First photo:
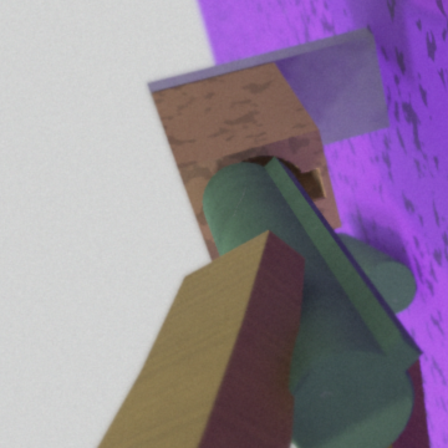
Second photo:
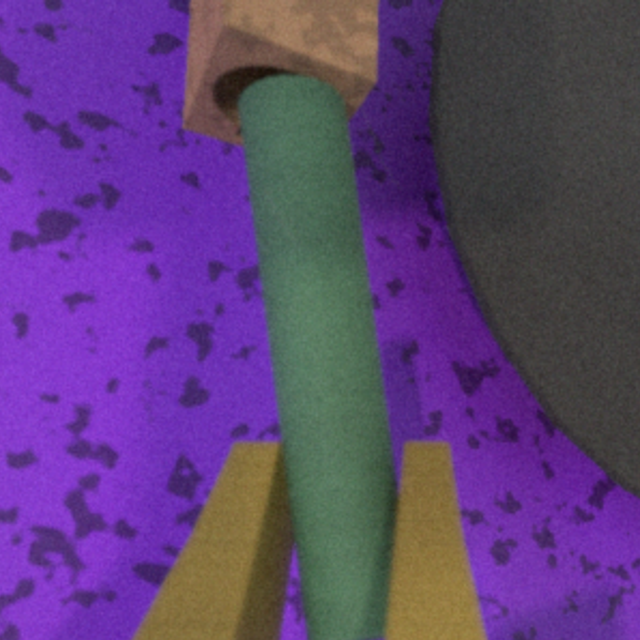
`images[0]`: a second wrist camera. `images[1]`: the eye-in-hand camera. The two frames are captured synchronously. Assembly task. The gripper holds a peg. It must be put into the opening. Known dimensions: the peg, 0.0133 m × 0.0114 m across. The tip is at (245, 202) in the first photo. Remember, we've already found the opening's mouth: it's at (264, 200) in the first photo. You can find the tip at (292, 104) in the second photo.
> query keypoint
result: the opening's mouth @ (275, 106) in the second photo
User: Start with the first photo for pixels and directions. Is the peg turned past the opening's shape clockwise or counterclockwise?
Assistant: counterclockwise
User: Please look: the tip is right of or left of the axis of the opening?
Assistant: left
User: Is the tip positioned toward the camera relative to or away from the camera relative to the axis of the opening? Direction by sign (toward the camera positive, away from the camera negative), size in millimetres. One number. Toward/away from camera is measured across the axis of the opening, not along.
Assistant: 1.4
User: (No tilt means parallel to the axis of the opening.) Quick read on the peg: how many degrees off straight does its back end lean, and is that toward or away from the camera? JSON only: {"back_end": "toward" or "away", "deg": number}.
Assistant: {"back_end": "toward", "deg": 9}
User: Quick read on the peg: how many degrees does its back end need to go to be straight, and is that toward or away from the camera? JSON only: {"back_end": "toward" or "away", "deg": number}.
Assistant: {"back_end": "away", "deg": 9}
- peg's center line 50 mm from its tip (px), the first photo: (327, 362)
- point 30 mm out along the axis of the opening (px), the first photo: (319, 313)
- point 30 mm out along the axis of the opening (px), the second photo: (264, 362)
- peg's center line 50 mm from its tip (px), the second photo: (352, 554)
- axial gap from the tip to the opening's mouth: 1.1 mm
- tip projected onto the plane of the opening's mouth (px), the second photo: (292, 96)
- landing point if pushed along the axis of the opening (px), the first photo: (243, 199)
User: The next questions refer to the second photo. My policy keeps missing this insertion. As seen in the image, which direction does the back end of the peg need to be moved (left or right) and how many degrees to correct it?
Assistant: Left, 9 degrees
